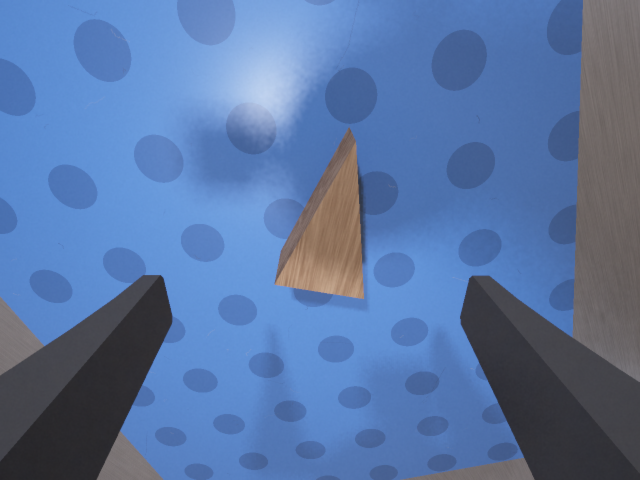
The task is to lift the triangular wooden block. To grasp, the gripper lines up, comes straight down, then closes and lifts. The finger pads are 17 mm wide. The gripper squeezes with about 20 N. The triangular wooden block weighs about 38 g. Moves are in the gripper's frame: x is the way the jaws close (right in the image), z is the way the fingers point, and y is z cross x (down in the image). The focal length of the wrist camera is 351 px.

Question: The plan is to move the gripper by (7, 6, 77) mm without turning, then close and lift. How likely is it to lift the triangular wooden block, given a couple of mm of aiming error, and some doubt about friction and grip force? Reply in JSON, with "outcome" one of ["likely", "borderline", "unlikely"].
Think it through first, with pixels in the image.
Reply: Open fingertips: (244, 213) and (417, 213)
Their height above the table: 23 mm
Way in: clear.
The fingers overlap it by 12 mm from their tips.
Width at the pads: 28 mm
Once gripped, the pads press on it about 15° from head-on.
Weight: about 38 g
Center of mass: (329, 232), 13 mm horizontally from the middle of where it's gripped
The pads can hold that.
Answer: {"outcome": "likely"}

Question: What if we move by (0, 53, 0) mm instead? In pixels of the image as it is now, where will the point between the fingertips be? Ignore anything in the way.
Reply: (316, 418)

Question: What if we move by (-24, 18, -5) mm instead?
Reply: (235, 356)

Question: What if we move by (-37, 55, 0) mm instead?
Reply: (211, 422)

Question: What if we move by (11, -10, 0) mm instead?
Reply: (355, 268)

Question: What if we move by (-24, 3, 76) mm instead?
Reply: (268, 207)

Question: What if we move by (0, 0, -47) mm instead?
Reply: (316, 465)

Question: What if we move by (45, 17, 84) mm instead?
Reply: (402, 227)

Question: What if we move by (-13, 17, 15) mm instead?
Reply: (280, 310)
